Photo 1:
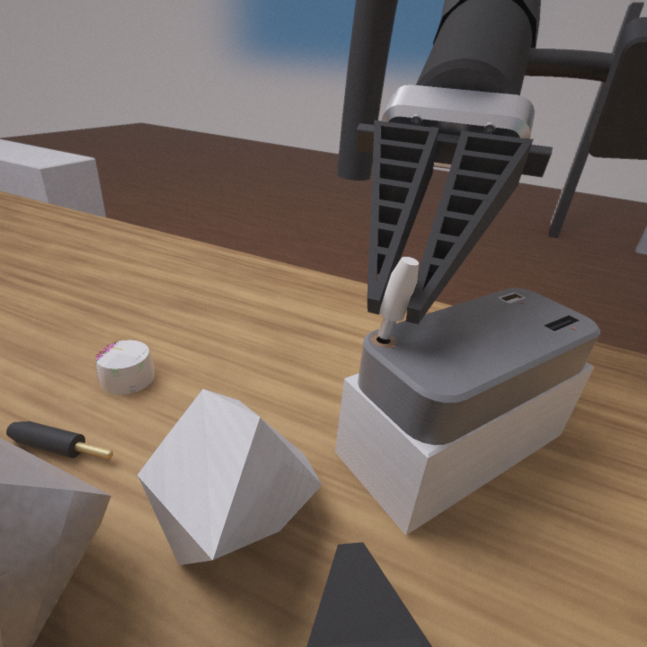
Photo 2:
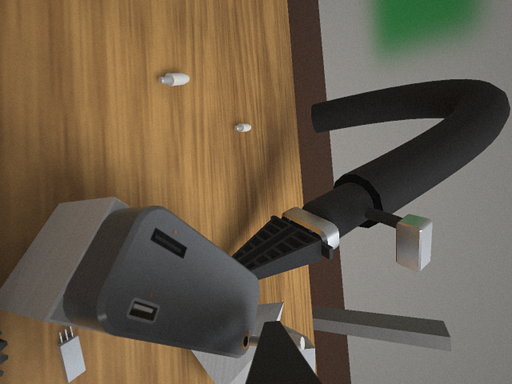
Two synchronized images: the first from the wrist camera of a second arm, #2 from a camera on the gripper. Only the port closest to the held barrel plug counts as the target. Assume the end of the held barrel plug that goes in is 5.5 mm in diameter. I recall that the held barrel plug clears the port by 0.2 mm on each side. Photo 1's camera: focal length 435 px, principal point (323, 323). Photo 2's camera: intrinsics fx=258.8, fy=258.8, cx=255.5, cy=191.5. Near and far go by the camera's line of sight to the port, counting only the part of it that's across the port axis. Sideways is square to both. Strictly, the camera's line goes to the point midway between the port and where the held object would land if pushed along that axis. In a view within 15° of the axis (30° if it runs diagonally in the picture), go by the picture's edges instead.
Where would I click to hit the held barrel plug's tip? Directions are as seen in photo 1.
(383, 336)
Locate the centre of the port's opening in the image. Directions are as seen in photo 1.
(383, 340)
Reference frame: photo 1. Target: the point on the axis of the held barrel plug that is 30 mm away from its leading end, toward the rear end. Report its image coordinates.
(406, 271)
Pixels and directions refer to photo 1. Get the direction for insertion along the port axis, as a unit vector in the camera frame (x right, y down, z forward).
[-0.07, 0.85, 0.52]
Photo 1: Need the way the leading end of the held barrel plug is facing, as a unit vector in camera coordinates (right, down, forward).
[-0.20, 0.81, 0.55]
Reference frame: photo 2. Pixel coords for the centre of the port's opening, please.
(245, 341)
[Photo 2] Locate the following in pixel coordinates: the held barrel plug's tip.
(250, 340)
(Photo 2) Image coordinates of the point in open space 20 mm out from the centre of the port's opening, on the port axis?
(275, 347)
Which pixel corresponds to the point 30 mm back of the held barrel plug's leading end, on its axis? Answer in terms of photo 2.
(295, 342)
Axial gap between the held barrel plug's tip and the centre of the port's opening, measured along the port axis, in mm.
3 mm
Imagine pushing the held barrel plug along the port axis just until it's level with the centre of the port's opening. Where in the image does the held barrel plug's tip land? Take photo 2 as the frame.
(246, 340)
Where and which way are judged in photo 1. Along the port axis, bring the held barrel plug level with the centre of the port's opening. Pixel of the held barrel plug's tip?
(382, 341)
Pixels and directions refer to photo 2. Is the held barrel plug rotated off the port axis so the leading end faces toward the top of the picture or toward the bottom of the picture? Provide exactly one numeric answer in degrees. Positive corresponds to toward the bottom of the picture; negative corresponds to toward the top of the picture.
6.6
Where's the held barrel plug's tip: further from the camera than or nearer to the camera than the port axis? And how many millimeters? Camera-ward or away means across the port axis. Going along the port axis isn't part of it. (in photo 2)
further, 1 mm
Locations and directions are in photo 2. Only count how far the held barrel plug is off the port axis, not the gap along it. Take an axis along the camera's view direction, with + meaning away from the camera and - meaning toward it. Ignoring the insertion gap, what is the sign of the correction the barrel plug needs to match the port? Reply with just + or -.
-
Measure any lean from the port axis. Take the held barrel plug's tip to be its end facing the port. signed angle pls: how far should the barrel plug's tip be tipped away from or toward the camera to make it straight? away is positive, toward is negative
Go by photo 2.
-4.2°
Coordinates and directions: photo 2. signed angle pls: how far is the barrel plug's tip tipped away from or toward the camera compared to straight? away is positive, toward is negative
+4.2°
